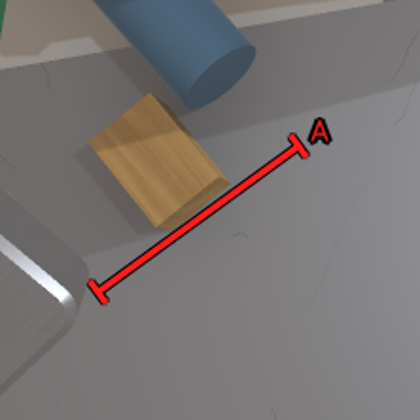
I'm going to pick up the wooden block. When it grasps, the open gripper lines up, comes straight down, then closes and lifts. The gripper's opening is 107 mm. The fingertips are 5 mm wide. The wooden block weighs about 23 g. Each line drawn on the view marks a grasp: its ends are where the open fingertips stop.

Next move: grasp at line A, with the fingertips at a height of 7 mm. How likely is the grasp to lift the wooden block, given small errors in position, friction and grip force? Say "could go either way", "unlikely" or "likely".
unlikely
